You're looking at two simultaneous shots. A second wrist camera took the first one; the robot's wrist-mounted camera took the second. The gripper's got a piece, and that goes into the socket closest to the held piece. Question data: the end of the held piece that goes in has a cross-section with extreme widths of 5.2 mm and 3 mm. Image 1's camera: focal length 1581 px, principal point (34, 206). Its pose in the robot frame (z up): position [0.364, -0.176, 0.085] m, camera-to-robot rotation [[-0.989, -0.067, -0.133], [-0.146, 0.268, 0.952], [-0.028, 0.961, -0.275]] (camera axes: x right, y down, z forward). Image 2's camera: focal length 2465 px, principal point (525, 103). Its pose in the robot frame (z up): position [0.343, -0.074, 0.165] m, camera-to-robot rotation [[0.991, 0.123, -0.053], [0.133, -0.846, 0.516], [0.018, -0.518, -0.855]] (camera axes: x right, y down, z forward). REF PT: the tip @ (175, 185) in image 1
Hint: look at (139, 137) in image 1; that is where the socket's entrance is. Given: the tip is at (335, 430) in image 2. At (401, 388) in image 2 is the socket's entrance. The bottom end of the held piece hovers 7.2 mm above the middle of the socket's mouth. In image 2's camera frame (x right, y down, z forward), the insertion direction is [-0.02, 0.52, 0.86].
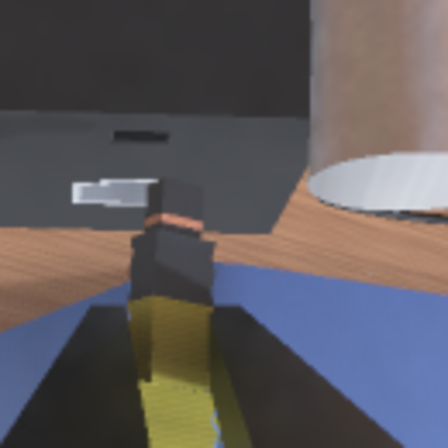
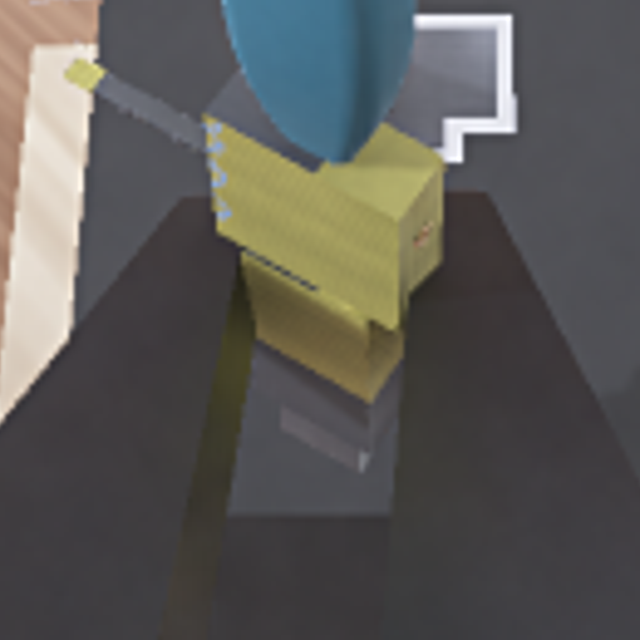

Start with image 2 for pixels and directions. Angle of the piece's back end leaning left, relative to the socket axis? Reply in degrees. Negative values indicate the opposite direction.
-2
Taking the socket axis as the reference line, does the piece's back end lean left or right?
right
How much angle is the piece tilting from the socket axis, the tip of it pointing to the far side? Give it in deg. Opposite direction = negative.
1
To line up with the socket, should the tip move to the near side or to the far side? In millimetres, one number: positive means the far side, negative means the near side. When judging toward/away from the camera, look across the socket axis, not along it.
5.5
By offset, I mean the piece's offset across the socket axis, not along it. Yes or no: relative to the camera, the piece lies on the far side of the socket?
No
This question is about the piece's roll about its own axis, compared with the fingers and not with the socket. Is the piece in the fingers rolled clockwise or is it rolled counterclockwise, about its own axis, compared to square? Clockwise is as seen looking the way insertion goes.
clockwise
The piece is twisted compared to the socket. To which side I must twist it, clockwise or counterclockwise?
Counterclockwise
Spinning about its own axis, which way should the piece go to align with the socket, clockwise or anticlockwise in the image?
It should go anticlockwise.
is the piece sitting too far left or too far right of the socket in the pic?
too far left
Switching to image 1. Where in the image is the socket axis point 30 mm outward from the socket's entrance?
(137, 406)
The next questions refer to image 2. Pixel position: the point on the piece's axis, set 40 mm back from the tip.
(321, 55)
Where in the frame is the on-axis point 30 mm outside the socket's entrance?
(386, 135)
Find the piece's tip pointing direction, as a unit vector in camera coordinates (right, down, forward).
[-0.05, 0.51, 0.86]
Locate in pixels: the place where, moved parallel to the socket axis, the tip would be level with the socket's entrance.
(341, 480)
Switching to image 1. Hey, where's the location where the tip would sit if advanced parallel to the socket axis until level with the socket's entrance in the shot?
(175, 121)
